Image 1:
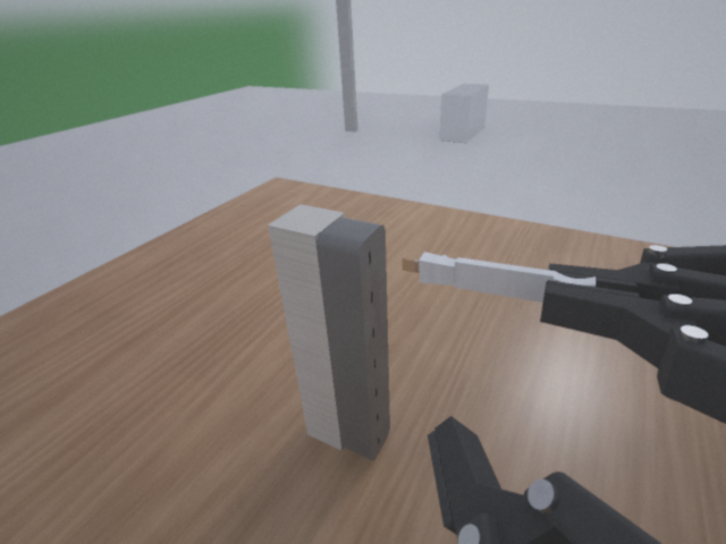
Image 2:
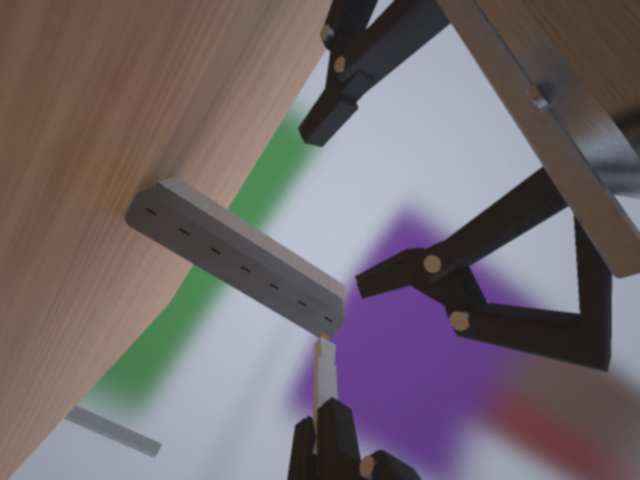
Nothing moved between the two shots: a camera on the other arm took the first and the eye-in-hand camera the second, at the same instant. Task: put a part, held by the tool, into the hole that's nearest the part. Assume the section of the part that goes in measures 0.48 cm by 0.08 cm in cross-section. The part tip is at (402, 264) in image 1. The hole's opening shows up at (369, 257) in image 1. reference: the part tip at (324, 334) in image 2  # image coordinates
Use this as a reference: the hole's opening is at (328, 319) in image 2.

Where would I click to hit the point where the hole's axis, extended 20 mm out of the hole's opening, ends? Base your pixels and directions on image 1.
(424, 270)
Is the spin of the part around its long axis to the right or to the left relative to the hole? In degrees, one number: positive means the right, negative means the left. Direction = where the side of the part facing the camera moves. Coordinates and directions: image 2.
0
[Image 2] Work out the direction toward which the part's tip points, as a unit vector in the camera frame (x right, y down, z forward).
[0.00, -0.41, 0.91]
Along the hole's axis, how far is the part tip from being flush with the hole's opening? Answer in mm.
11 mm
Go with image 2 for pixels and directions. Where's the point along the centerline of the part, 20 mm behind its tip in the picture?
(325, 366)
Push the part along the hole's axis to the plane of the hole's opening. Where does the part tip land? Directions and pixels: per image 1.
(372, 257)
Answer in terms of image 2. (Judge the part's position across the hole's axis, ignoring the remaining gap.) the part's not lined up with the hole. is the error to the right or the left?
to the left
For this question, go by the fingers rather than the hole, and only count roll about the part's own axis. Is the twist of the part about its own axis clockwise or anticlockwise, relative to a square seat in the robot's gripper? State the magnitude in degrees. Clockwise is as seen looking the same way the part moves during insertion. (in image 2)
Anticlockwise, 7°
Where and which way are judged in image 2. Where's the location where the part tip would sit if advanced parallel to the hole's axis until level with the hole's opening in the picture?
(324, 321)
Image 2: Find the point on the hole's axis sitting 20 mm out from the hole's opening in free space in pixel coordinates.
(329, 344)
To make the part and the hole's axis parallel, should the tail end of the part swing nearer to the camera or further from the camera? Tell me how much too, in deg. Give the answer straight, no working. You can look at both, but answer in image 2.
Nearer, 4°
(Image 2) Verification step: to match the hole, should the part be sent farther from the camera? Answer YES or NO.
NO
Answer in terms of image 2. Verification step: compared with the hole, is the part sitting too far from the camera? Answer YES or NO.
YES
